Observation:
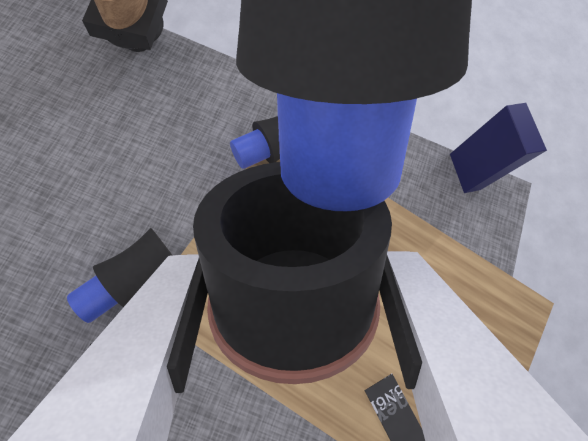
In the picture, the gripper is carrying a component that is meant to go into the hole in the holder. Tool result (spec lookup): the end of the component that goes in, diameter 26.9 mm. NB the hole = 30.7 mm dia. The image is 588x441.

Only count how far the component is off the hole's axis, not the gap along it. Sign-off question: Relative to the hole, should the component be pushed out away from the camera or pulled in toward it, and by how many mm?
In toward the camera, 10.8 mm
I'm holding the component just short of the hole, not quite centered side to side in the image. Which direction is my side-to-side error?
Rightward.
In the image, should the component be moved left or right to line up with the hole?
Left
